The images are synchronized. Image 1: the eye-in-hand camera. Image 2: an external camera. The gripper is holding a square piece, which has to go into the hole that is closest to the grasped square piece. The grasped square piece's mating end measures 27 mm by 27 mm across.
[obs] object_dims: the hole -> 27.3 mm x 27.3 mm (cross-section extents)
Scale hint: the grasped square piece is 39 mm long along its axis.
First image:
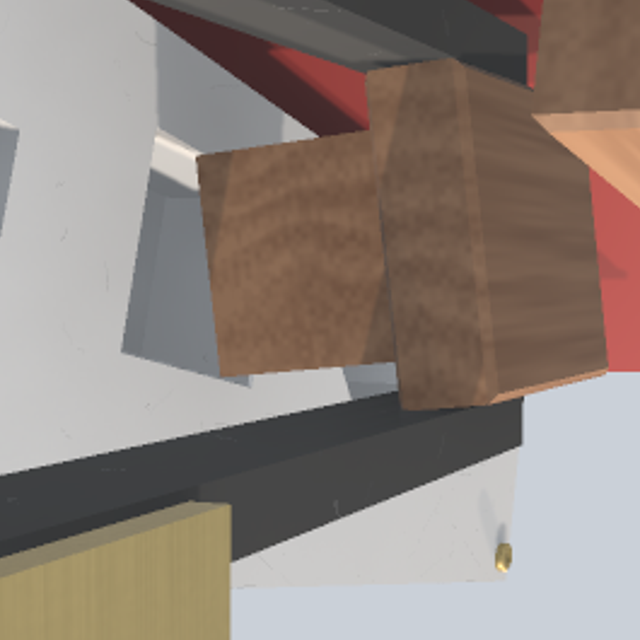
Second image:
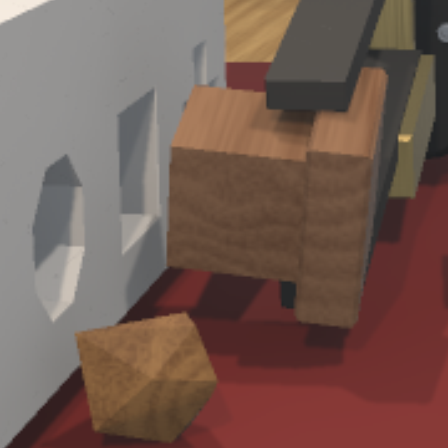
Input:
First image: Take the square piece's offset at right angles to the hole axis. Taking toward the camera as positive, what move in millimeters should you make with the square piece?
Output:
1.6 mm
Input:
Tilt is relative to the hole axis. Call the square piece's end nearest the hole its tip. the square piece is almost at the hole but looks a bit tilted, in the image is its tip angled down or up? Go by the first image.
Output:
its tip is angled down.
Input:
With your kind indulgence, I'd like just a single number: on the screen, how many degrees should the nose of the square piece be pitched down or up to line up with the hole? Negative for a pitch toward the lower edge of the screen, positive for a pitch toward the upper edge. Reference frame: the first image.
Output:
+7.1°
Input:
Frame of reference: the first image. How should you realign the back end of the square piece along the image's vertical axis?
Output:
Tilt it down
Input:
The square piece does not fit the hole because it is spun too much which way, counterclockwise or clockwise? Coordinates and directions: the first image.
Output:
counterclockwise
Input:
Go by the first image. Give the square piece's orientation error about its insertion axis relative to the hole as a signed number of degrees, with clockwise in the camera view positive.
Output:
-14.1°
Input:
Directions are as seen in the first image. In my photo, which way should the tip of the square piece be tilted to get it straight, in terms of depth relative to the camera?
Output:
Toward the camera
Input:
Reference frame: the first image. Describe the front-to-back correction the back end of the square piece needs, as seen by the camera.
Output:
Leaning away from the camera
